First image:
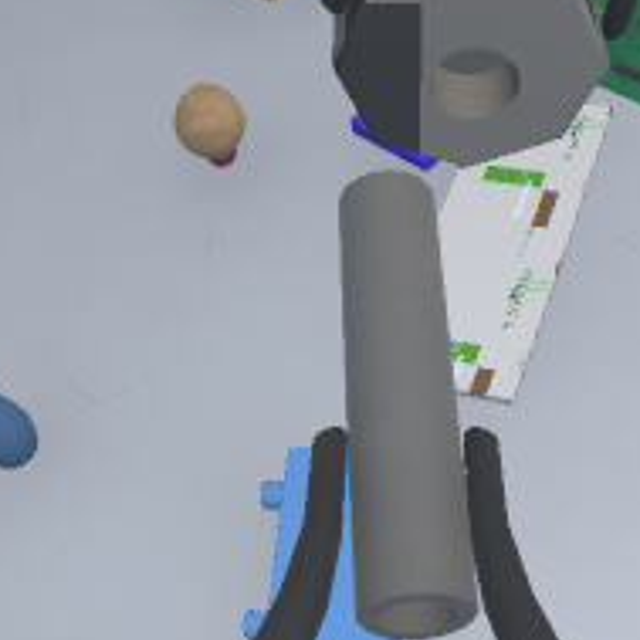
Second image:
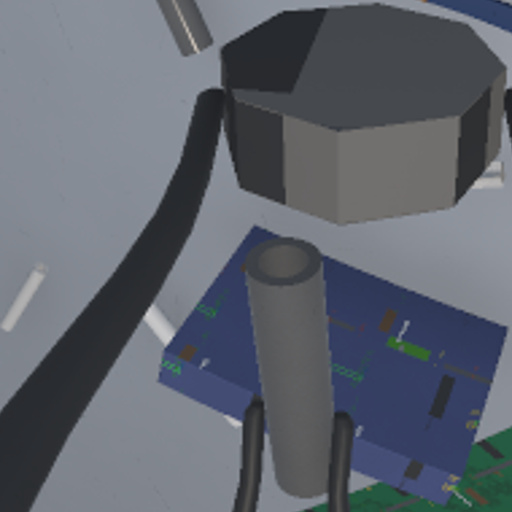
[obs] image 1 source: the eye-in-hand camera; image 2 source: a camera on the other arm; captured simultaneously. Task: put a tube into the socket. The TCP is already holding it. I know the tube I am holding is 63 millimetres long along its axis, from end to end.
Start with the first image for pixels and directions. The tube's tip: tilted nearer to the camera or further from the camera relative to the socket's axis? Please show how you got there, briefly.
If it were straight, the tube would be seen about 45° from end-on
It's seen about 47° from end-on
Its tail end leans 47 - 45 = 2° further from the camera, so its tip points nearer to the camera
=> Nearer
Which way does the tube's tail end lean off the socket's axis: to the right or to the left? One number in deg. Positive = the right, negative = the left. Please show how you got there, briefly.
Tip at (387, 204)
50 mm back along its center line: (409, 518)
If it were straight, that would be at (392, 511)
The difference has a component of 16.6 px to the right
At about 8.68 px/mm, that's 16.6 / 8.68 = 1.9 mm
Its tail end leans asin(1.9 / 50) = 2° that way, so its tip points to the left
=> 2
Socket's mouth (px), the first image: (474, 84)
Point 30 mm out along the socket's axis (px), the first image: (488, 219)
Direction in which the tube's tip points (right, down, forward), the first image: [-0.08, -0.72, 0.69]
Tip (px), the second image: (283, 261)
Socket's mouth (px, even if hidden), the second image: (365, 139)
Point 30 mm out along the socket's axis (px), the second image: (363, 282)
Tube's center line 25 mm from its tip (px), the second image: (293, 358)
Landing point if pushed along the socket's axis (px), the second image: (279, 132)
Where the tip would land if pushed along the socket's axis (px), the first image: (385, 84)
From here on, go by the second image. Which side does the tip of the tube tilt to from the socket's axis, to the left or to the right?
Left
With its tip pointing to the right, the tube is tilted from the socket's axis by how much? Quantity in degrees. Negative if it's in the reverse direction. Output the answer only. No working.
-3
